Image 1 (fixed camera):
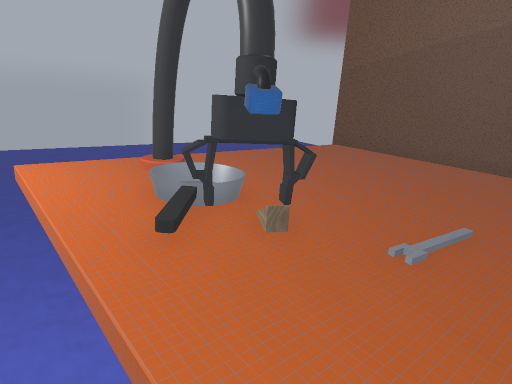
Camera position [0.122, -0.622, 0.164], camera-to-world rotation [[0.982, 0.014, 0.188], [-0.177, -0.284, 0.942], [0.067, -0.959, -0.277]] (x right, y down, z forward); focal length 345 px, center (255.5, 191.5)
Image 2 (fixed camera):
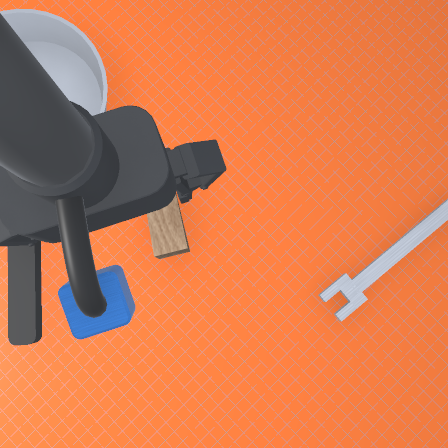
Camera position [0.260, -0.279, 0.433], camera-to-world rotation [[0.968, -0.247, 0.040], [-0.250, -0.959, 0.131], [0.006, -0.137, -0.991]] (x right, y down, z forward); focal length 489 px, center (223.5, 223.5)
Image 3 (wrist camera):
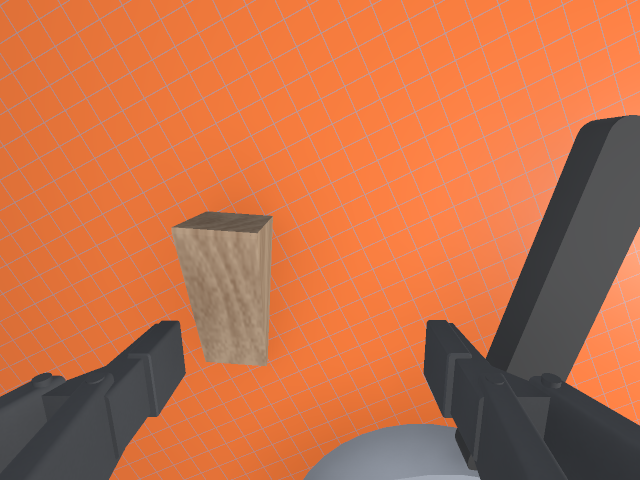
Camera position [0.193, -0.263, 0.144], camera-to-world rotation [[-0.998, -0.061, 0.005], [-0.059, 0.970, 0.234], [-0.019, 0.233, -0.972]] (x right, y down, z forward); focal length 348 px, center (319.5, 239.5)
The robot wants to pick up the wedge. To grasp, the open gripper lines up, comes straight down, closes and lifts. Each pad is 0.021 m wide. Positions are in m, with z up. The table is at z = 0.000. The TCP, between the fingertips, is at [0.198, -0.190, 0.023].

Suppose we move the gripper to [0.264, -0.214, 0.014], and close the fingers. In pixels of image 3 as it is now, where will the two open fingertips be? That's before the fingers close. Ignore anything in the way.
[25, 273] and [258, 272]

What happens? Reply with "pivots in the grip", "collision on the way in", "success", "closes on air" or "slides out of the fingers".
collision on the way in

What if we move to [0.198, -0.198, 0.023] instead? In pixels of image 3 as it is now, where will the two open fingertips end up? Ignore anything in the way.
[182, 329] and [427, 329]
